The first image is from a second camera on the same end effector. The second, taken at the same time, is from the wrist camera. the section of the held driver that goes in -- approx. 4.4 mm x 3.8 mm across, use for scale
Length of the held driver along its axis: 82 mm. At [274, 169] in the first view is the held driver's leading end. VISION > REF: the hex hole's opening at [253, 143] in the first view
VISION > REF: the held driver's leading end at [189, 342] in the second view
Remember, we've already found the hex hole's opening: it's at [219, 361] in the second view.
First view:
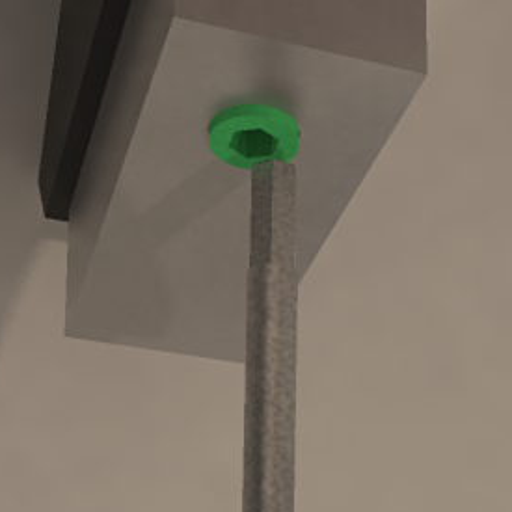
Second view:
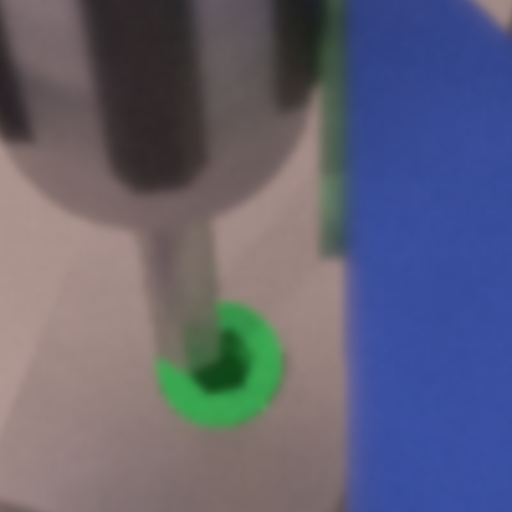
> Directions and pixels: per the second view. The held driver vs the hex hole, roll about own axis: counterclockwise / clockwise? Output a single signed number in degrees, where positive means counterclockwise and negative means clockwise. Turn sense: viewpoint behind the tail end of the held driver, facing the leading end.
+19
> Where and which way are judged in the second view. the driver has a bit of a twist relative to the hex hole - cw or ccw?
ccw
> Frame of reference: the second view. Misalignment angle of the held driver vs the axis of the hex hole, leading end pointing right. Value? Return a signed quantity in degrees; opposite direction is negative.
-2
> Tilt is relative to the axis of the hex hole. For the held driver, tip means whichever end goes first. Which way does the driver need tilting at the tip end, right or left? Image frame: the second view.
Right
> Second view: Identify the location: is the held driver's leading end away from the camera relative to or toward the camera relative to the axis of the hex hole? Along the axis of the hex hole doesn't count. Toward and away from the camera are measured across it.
Away
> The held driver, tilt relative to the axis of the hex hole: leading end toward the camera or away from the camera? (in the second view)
Toward
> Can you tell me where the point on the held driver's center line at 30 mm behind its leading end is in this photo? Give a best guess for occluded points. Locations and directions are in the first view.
[268, 492]
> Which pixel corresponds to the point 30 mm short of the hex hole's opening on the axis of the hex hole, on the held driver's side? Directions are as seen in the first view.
[252, 460]
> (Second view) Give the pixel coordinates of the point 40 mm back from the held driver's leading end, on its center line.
[153, 89]
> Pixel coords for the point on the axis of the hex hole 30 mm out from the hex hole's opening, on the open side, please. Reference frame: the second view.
[190, 213]
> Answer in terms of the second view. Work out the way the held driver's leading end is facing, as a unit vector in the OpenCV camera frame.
[-0.02, 0.41, 0.91]
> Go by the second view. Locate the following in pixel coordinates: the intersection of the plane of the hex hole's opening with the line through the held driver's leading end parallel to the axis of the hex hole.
[191, 351]
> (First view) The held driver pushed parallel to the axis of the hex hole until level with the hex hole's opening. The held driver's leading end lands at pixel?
[274, 147]
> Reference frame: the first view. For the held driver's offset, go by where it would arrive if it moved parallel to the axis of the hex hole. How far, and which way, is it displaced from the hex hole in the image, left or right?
1.8 mm right
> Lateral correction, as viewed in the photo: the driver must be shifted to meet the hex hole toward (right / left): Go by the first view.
Left
